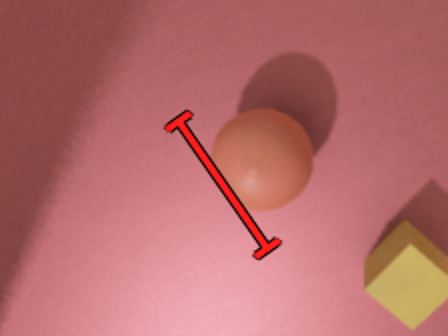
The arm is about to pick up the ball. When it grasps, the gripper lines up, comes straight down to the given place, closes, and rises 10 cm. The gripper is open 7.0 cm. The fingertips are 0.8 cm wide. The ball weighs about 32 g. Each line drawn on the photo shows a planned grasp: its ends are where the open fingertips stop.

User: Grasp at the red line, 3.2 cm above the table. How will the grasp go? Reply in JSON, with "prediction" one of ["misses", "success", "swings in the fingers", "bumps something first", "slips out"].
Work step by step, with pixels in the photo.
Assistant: Open fingertips: (178, 121) and (267, 248)
Way in: clear.
The fingers overlap it by 0.9 cm from their tips.
They meet a corner or a slope.
That's too steep for friction to hold.
Answer: {"prediction": "slips out"}
